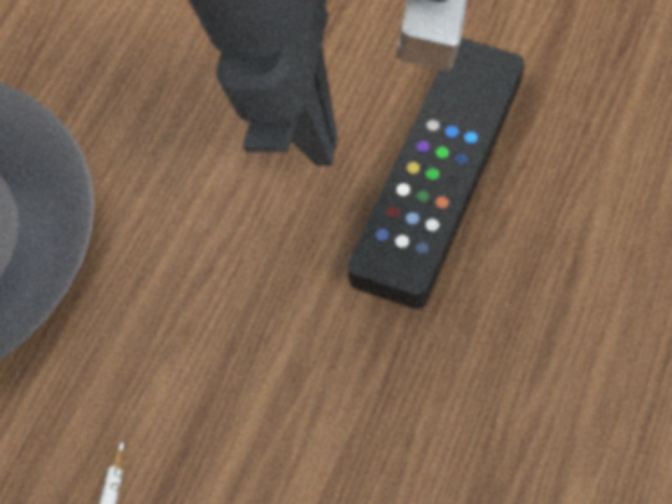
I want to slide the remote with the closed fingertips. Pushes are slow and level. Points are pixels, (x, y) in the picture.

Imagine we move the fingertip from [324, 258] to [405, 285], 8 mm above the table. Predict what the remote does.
It slides, and turns counterclockwise by about 20° (seen from above).
